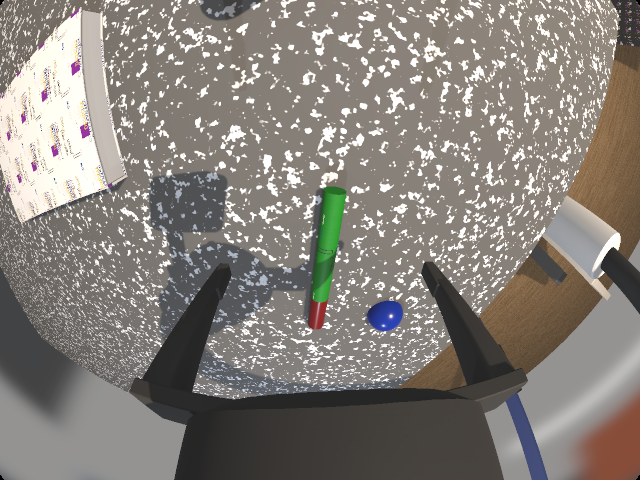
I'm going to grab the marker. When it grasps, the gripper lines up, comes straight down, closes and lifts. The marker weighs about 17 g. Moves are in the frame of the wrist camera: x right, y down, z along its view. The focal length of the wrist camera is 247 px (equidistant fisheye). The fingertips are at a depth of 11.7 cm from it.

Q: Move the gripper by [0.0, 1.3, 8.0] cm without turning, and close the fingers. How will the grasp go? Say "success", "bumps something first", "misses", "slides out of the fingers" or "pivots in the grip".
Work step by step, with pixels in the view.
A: Open fingertips: [266, 273] and [383, 272]
Their height above the table: 1.4 cm
Way in: clear.
The fingers overlap it by 0.2 cm from their tips.
They meet a corner or a slope.
That's too steep for friction to hold.
Answer: slides out of the fingers

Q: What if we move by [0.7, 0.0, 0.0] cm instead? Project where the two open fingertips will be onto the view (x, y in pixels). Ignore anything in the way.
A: [244, 269] and [434, 267]

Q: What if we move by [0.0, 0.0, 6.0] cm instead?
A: [259, 259] and [390, 258]

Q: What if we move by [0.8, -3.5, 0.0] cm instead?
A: [245, 199] and [435, 200]

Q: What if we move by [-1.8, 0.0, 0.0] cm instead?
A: [199, 268] and [388, 268]

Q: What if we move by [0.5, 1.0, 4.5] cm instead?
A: [262, 276] and [402, 274]

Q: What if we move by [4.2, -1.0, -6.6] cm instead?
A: [307, 259] and [583, 249]

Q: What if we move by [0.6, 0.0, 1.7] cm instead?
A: [251, 266] and [420, 264]

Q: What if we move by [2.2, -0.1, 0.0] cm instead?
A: [272, 267] and [457, 263]
